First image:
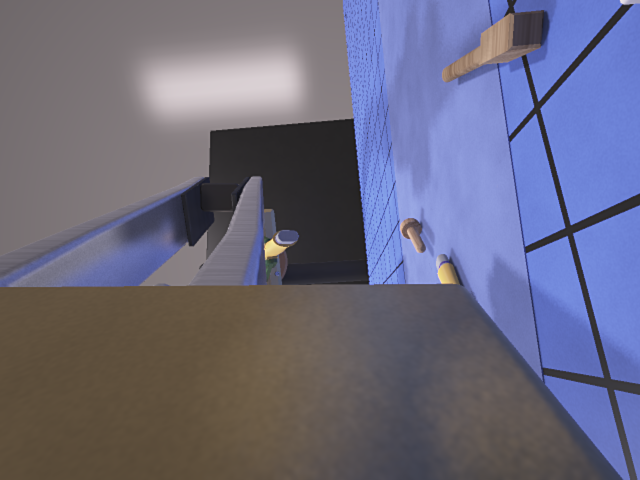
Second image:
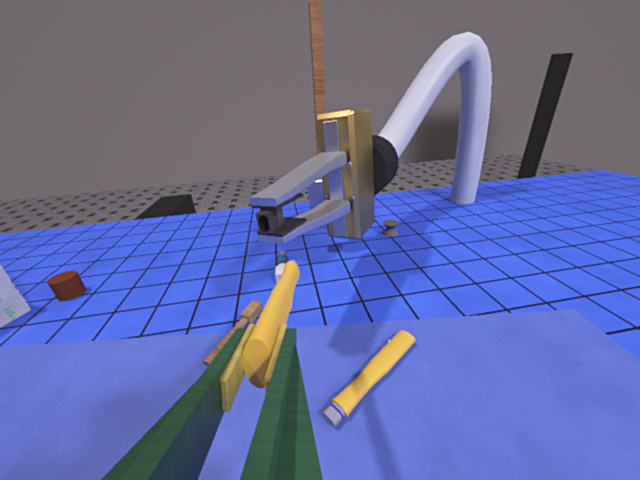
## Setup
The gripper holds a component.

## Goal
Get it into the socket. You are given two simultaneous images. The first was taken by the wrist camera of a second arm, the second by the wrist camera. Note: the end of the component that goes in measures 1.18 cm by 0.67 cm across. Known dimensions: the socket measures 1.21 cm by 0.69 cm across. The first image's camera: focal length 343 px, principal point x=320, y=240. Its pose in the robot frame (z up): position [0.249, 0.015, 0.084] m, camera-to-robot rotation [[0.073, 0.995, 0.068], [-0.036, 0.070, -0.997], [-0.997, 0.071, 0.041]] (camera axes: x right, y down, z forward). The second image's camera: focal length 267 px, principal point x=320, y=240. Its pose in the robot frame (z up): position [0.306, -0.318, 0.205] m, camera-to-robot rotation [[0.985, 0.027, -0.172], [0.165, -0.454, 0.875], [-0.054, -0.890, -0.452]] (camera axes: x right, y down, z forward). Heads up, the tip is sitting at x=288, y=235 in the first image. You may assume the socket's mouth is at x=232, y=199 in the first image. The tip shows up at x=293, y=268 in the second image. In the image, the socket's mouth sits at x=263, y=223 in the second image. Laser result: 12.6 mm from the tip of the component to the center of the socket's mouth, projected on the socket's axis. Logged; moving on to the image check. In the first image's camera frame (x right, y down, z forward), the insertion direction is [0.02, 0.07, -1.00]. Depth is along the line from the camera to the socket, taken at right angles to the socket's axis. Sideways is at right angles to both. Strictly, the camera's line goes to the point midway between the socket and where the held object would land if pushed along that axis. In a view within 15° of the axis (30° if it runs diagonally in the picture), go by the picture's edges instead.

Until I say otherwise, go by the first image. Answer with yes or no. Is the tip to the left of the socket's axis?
no
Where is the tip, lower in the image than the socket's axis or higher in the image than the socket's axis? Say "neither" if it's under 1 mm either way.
lower
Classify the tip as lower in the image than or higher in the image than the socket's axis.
lower
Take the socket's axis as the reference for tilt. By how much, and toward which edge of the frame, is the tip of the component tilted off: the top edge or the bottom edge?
11° toward the top edge
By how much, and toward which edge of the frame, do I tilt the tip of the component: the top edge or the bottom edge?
11° toward the bottom edge
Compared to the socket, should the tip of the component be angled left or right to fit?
Left.
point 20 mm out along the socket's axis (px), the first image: x=240, y=201
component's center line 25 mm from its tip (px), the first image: x=281, y=241
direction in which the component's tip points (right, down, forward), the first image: [0.25, -0.13, -0.96]
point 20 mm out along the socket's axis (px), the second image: x=252, y=235
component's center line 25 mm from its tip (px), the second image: x=288, y=280
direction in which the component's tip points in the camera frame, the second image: [0.00, -0.17, 0.99]
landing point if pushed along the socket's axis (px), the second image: x=297, y=259
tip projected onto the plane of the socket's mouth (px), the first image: x=286, y=237
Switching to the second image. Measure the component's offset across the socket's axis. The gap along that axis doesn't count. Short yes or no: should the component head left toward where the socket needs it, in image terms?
Yes
